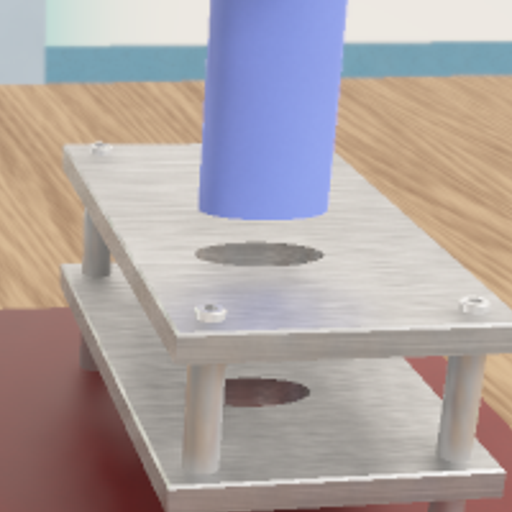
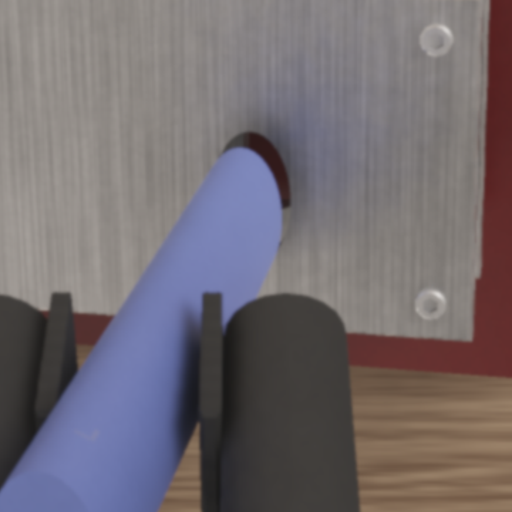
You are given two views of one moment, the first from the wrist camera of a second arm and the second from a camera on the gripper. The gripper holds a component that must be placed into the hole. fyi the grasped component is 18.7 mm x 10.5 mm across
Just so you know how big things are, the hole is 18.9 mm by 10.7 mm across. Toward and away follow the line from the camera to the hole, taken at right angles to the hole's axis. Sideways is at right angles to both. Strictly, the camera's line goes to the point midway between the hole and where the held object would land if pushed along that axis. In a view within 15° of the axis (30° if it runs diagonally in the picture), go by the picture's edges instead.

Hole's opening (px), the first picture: (259, 254)
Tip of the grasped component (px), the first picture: (263, 209)
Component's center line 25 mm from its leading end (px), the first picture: (277, 27)
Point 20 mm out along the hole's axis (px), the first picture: (270, 113)
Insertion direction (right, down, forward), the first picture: [-0.05, 0.89, 0.44]
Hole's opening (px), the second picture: (251, 198)
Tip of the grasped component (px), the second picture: (241, 216)
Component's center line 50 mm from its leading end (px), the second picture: (141, 399)
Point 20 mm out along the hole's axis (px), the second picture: (219, 256)
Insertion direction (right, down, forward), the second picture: [0.20, -0.27, 0.94]
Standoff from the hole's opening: 7 mm
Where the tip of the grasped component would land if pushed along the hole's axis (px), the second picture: (251, 198)
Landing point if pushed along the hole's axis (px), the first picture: (259, 254)
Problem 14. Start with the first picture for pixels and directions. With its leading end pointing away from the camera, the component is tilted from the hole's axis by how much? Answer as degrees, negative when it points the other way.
0
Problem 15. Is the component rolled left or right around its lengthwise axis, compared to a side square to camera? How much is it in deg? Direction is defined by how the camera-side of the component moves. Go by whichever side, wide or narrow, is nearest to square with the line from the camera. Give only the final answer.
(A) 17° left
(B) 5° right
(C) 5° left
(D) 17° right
D
